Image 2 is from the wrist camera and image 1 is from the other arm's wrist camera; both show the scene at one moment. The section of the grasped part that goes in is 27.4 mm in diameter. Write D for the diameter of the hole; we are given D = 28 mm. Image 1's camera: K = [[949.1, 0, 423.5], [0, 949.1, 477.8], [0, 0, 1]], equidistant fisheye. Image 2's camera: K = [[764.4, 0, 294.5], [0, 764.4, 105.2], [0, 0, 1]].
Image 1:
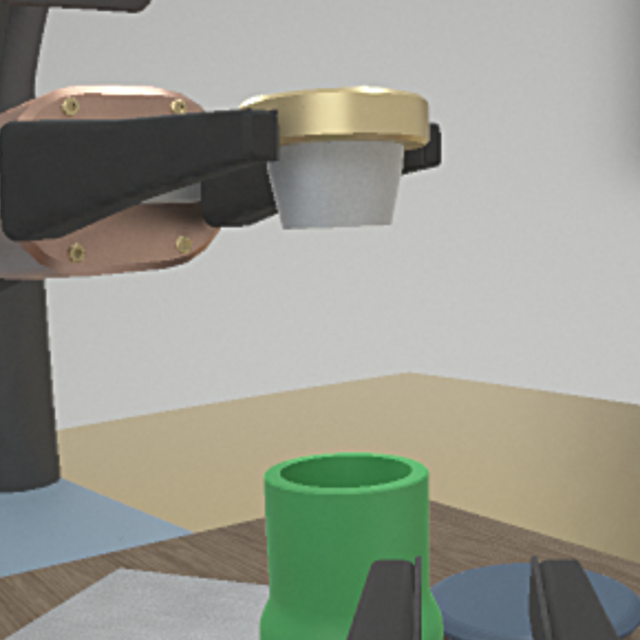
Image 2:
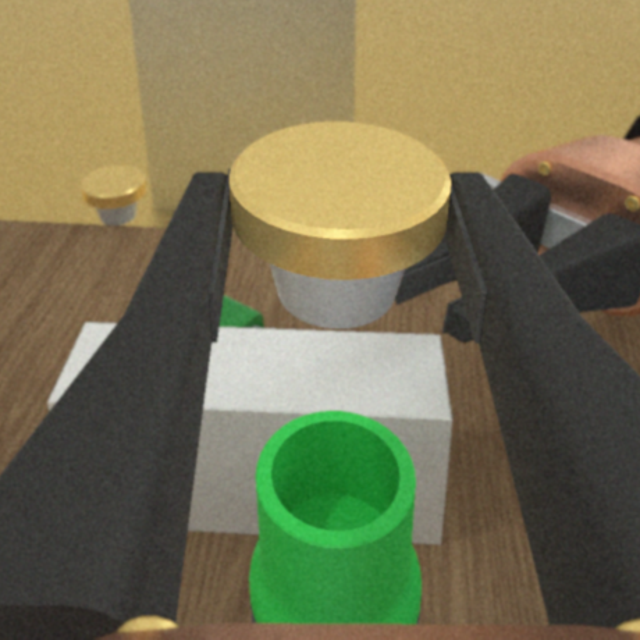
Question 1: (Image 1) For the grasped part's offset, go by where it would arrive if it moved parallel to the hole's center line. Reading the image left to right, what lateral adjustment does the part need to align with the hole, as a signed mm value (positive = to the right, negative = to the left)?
+0.8 mm
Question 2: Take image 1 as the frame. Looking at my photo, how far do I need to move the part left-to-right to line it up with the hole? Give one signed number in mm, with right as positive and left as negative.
+0.8 mm
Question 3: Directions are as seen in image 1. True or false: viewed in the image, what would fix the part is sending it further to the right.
True
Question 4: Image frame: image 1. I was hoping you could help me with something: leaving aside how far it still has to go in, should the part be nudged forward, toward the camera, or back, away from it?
forward
